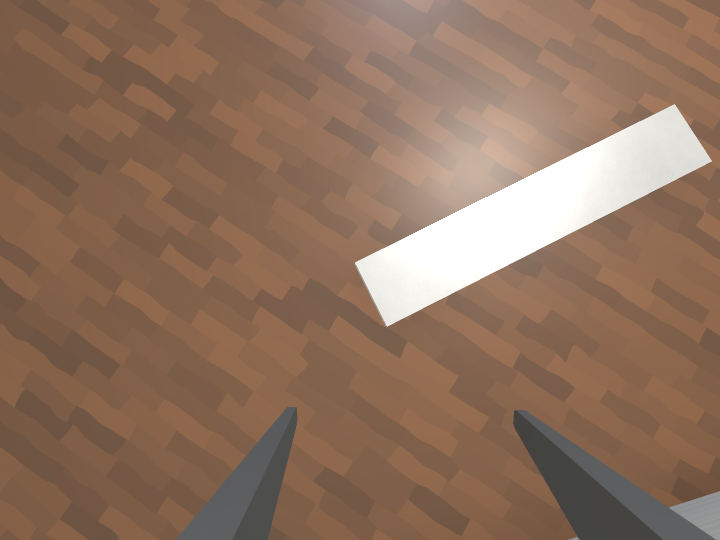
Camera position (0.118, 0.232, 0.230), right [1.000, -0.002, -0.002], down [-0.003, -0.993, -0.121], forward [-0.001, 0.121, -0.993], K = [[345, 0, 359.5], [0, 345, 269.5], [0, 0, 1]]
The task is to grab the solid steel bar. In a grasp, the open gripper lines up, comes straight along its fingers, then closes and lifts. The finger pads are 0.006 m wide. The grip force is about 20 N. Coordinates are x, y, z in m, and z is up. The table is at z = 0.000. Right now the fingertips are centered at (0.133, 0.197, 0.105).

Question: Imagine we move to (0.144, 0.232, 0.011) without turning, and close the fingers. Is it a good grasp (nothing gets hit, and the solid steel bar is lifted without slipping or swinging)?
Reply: No.

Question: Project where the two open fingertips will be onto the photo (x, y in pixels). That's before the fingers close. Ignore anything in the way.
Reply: (342, 311) and (462, 313)

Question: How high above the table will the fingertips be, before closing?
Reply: 0.011 m

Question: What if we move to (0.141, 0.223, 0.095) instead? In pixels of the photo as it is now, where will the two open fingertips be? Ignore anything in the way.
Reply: (322, 335) and (518, 338)

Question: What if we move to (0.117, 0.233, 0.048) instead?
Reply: (286, 309) and (430, 311)

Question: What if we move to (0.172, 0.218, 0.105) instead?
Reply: (407, 349) and (619, 352)

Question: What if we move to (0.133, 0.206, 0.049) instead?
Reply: (317, 363) and (464, 365)

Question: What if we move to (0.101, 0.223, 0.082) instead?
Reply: (230, 333) and (408, 335)

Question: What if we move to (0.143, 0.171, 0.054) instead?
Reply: (334, 439) and (489, 441)

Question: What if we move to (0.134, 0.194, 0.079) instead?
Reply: (310, 401) and (489, 404)

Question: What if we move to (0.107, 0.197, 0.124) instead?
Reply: (196, 433) and (452, 436)
